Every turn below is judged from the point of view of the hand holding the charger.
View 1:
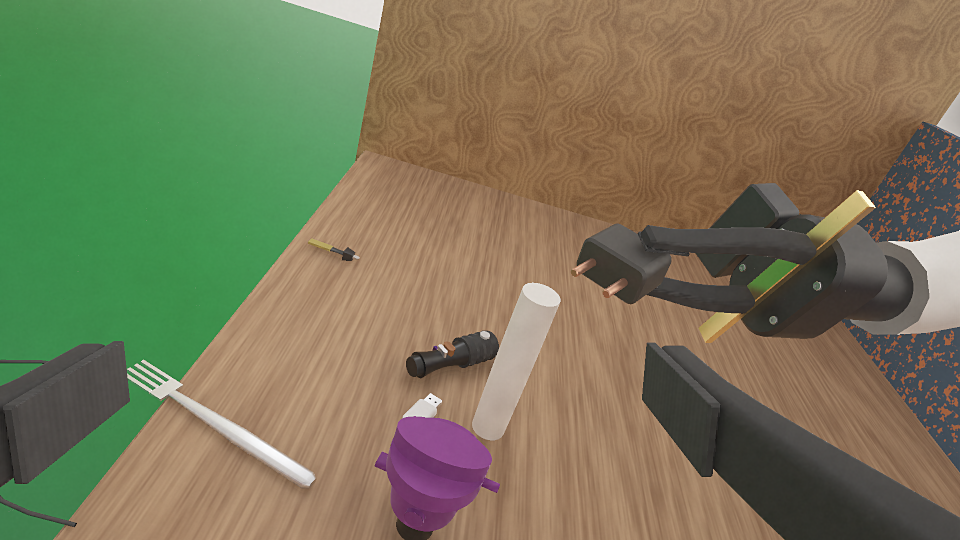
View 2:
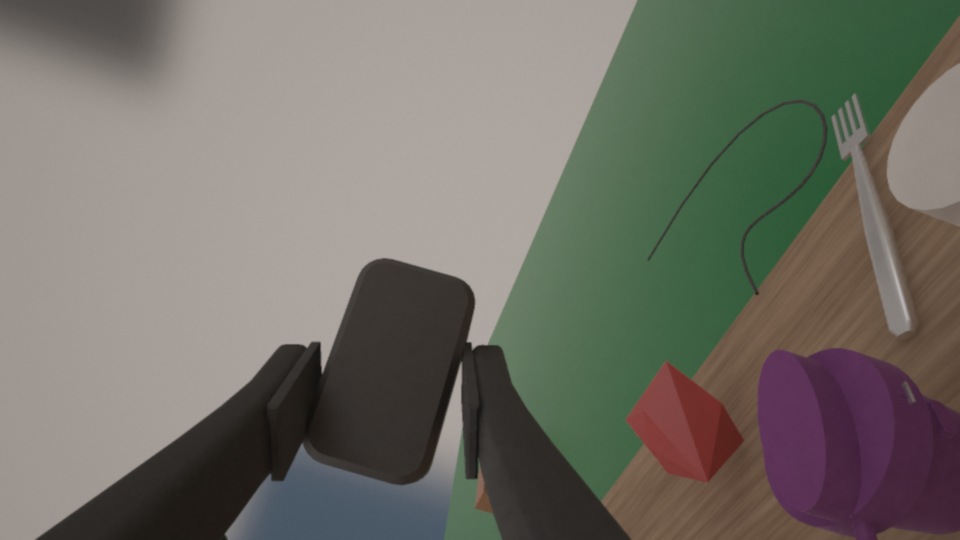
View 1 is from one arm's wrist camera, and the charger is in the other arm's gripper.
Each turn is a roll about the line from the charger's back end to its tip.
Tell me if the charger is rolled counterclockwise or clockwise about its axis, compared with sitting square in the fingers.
Clockwise
